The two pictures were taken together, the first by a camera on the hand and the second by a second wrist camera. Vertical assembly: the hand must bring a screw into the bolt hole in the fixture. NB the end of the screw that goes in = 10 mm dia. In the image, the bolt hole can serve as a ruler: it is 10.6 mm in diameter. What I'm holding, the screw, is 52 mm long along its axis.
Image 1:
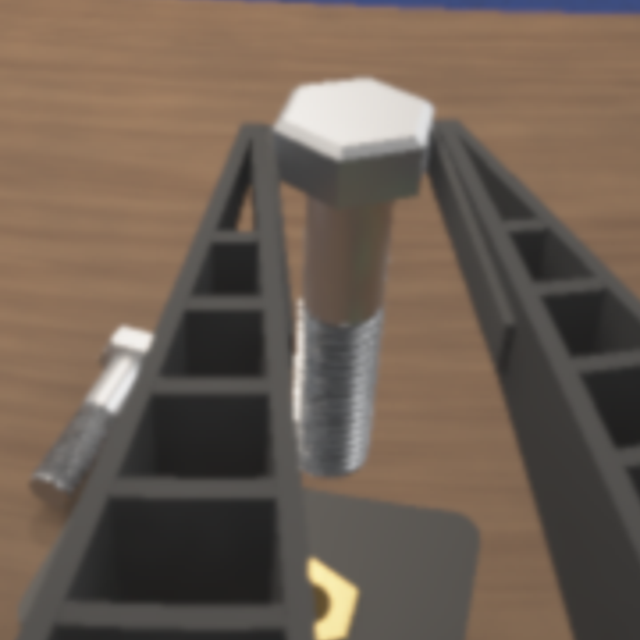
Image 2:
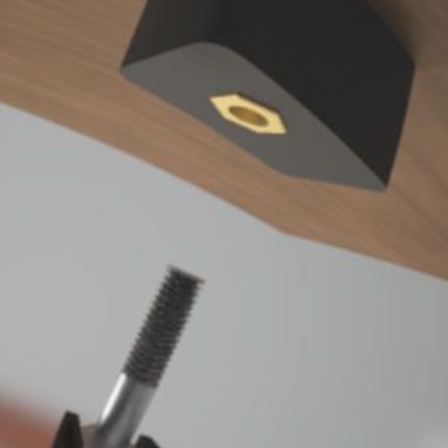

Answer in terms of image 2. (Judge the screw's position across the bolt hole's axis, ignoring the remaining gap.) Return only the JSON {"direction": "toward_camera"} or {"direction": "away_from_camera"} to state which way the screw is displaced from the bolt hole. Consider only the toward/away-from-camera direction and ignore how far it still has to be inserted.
{"direction": "toward_camera"}
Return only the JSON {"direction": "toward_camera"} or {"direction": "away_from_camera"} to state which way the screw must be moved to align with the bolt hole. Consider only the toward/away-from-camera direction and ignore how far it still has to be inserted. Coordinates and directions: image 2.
{"direction": "away_from_camera"}
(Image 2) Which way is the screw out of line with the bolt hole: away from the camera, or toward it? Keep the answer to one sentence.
It is out of line toward the camera.
